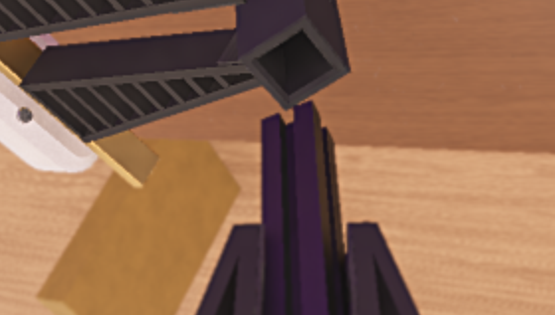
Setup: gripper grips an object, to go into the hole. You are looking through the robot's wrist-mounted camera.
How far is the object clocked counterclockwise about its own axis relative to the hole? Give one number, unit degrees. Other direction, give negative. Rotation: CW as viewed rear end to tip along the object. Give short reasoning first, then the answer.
Across its tip, its midline runs from [272, 140] to [323, 120]
Matched to the hole, that would run from [275, 143] to [320, 116]
So it's rolled about 10° clockwise
Answer: -10
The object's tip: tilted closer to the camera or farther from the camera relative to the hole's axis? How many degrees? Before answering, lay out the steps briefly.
If it were straight, the object would be seen about 38° from end-on
It's seen about 36° from end-on
Its rear end leans 38 - 36 = 2° closer to the camera, so its tip points farther from the camera
Answer: 2° farther
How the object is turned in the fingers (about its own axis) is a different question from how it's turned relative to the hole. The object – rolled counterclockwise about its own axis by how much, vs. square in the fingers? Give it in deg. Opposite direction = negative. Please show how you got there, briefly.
Across its tip, its midline runs from [272, 140] to [323, 120]
Square in the fingers, that would run from [269, 131] to [325, 129]
So it's rolled about 24° counterclockwise
Answer: 24
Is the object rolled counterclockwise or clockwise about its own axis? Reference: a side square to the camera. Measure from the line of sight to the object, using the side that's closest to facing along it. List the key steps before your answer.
Across its tip, its midline runs from [272, 140] to [323, 120]
Square to the camera, that would run from [269, 131] to [325, 128]
So it's rolled about 22° counterclockwise
Answer: Counterclockwise
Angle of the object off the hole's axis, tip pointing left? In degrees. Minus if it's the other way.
-2
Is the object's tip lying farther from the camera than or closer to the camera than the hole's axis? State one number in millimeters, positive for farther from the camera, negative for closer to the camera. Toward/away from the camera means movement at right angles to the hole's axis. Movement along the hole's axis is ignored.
5.5
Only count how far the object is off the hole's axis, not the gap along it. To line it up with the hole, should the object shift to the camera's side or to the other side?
the camera's side
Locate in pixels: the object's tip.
[297, 130]
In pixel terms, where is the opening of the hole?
[295, 66]
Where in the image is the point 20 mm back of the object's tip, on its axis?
[301, 203]
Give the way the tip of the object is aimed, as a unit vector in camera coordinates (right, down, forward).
[-0.05, -0.70, 0.71]
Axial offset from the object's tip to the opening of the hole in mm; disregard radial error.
11.7 mm
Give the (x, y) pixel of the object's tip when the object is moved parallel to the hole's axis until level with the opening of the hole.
[293, 91]
